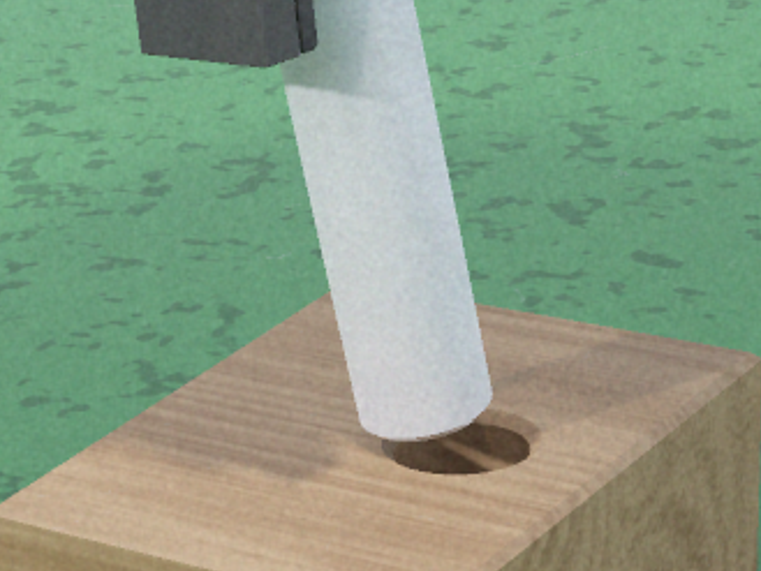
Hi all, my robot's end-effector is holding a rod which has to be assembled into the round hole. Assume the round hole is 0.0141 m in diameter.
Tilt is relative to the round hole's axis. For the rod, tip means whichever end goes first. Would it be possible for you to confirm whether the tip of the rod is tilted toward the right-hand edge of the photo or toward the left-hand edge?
It is tilted toward the right-hand edge.
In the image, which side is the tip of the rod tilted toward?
Right
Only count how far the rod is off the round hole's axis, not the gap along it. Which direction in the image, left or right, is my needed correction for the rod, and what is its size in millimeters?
Right, 3.4 mm
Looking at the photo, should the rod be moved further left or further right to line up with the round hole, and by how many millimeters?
Further right, 3.4 mm
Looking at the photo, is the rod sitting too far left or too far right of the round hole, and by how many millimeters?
Too far left, 3.4 mm
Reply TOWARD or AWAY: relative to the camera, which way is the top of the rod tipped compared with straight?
TOWARD
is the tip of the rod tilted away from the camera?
yes
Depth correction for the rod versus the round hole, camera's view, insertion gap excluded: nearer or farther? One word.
nearer
